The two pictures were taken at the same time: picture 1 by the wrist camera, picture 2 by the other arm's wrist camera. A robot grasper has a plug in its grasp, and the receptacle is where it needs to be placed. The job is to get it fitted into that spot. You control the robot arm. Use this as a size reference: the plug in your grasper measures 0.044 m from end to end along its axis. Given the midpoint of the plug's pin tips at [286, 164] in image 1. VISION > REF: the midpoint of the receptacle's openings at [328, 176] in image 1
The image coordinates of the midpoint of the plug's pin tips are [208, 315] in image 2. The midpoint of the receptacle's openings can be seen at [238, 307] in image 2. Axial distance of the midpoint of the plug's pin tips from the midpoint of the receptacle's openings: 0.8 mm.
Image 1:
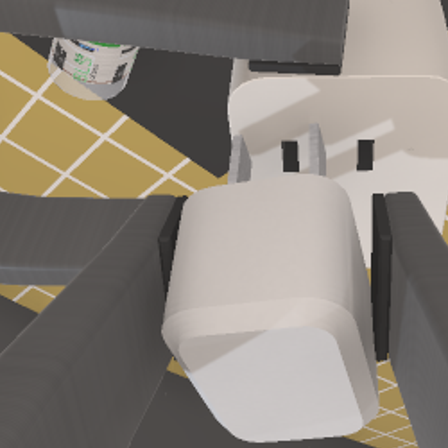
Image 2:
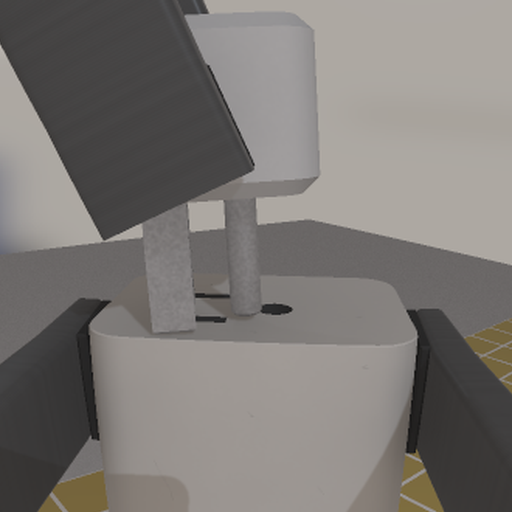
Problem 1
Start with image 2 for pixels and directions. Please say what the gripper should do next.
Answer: Swing the plug's back end 4° to the right, pivoting on its leading end. Twist it 10° clockwise, as seen from its back end. Move the plug 4.8 mm to the right and 6.5 mm away from the viewer. Then push it straight in.
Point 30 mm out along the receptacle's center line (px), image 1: [330, 325]
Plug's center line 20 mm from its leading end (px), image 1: [283, 254]
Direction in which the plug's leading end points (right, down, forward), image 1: [0.00, -0.65, 0.76]
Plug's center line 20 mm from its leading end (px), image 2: [199, 186]
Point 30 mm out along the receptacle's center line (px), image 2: [240, 123]
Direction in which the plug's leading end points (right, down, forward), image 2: [0.04, 0.97, 0.23]
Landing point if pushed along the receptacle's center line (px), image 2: [208, 320]
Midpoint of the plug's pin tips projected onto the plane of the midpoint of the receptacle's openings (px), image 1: [286, 161]
